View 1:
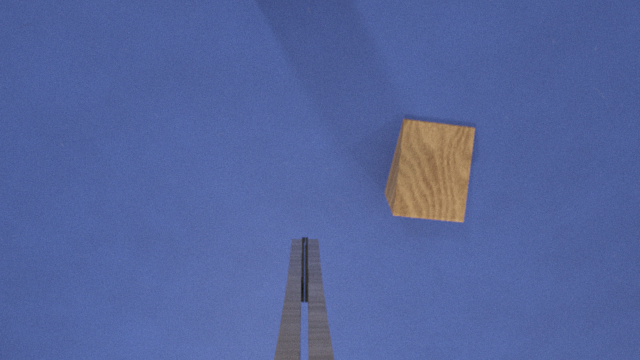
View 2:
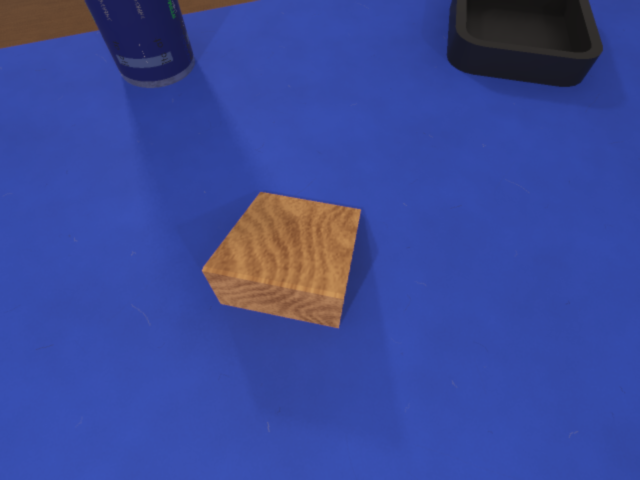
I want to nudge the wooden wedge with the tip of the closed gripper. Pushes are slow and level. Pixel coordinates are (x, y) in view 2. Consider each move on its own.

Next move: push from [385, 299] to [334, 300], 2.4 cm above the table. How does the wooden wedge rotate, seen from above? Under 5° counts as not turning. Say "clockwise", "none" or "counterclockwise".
clockwise

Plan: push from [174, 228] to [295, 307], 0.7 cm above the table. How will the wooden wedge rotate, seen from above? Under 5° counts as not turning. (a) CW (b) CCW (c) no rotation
b

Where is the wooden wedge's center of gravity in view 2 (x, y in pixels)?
[289, 259]

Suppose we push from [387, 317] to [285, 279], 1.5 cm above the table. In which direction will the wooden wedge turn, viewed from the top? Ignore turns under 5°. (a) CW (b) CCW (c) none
a

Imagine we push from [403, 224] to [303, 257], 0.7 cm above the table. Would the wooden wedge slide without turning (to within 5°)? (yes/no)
no

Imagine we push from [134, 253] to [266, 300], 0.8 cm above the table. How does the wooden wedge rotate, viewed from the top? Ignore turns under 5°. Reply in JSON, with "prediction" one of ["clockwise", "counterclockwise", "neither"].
{"prediction": "counterclockwise"}

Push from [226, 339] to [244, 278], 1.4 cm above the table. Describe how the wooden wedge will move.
It slides, and turns clockwise by about 15° (seen from above).

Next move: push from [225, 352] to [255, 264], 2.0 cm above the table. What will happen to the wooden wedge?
It slides, and turns clockwise by about 10° (seen from above).
